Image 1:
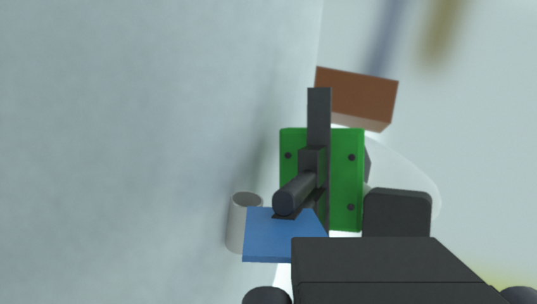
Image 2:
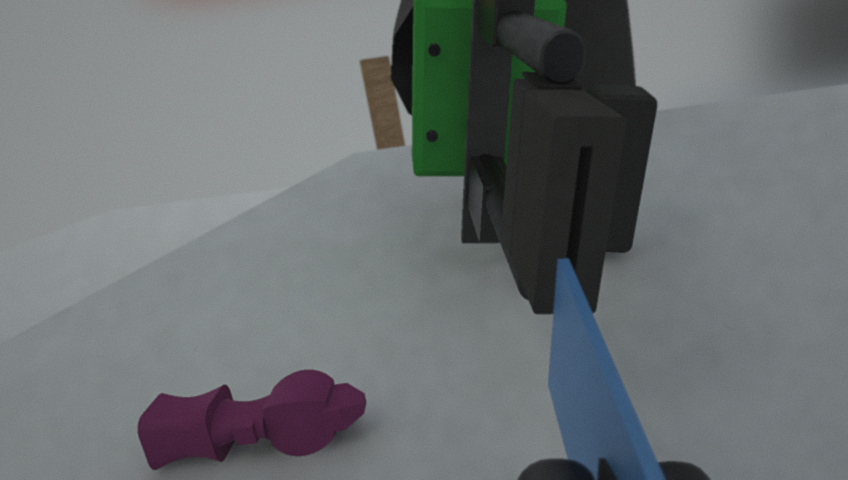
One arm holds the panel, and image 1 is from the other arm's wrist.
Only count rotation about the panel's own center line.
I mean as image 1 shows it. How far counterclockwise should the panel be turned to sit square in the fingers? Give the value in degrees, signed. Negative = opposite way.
3

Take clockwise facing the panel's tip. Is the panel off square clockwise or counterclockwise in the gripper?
clockwise

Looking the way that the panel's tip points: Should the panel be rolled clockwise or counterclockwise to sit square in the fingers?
clockwise
